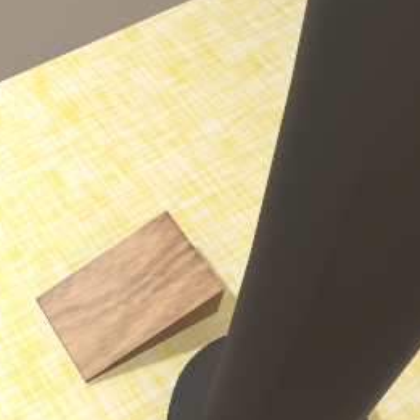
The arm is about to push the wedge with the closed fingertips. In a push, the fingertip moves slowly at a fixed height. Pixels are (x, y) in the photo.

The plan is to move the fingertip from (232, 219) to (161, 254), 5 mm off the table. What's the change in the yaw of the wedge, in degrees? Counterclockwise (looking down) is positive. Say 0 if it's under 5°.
15

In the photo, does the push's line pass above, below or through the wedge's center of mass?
Above it

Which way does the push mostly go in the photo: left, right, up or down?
left
